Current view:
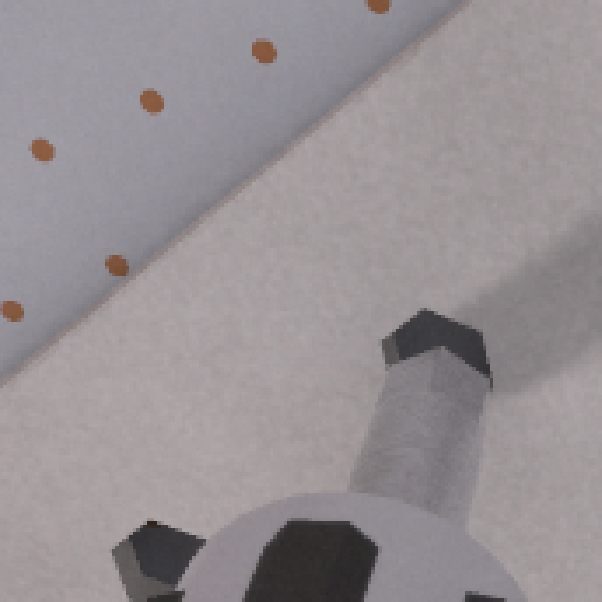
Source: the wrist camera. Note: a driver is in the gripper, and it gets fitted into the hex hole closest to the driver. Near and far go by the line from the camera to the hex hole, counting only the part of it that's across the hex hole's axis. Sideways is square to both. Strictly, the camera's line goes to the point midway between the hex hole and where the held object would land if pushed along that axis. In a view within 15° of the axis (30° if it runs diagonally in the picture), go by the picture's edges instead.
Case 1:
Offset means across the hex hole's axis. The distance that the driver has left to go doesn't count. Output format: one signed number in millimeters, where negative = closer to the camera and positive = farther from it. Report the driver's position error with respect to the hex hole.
0.9
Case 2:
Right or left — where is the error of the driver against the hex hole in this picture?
Right
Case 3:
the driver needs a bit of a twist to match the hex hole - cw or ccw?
ccw
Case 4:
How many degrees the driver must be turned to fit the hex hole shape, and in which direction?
15.4° counterclockwise
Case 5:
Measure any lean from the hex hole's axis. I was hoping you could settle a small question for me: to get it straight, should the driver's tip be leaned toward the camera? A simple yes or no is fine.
Yes
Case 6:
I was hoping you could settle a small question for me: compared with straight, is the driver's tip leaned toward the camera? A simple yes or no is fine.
No
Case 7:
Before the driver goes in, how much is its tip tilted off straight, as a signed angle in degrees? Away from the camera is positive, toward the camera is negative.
+2.2°
